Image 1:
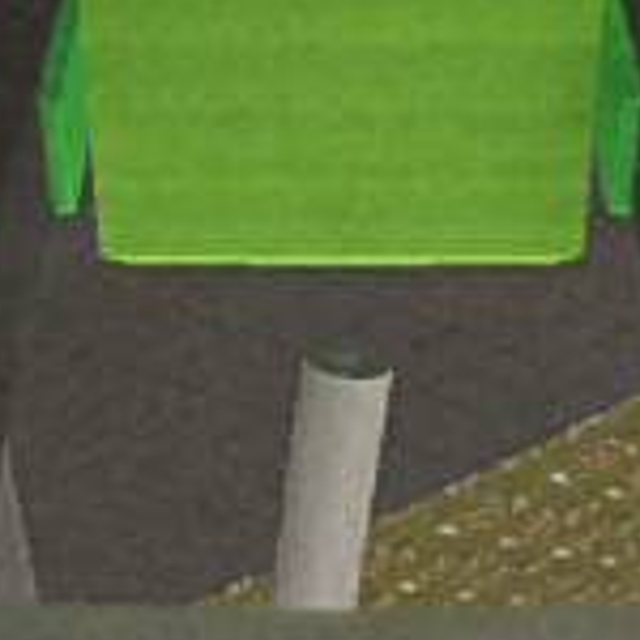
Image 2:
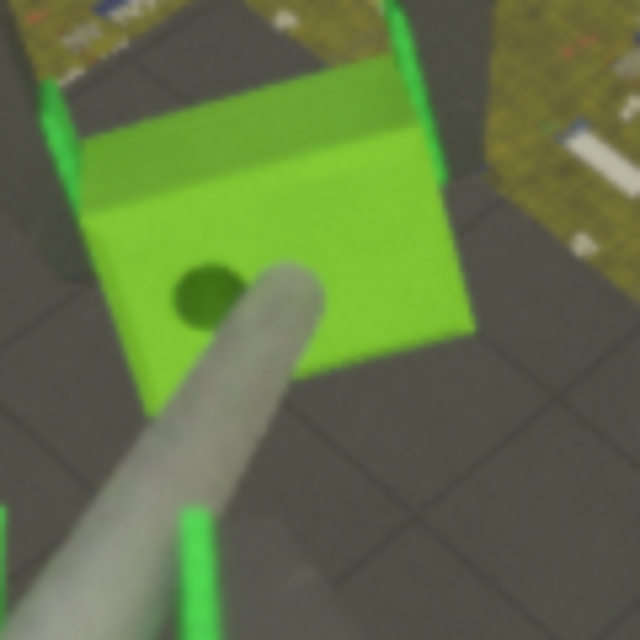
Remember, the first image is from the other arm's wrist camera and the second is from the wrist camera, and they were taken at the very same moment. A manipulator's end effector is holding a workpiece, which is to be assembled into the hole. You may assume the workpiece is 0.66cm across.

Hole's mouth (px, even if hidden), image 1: (247, 193)
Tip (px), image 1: (348, 361)
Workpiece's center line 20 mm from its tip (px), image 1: (314, 589)
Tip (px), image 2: (287, 300)
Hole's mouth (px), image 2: (211, 301)
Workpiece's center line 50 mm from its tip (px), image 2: (187, 462)
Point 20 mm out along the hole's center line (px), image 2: (221, 400)
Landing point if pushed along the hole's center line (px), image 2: (277, 243)
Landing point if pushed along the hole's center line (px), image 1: (348, 222)
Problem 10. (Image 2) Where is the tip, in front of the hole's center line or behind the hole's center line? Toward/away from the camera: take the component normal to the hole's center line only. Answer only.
In front
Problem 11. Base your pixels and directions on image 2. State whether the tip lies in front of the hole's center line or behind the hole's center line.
In front
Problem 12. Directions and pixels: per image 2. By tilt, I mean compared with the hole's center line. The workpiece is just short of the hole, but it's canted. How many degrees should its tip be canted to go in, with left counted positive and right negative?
+10°
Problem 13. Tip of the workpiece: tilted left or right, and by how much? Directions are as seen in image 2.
Right by 10°
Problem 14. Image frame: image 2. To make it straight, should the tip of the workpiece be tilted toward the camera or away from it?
The tip should be tilted 14° toward the camera.
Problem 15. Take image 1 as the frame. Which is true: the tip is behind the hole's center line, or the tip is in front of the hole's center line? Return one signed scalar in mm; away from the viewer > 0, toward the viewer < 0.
-4.0
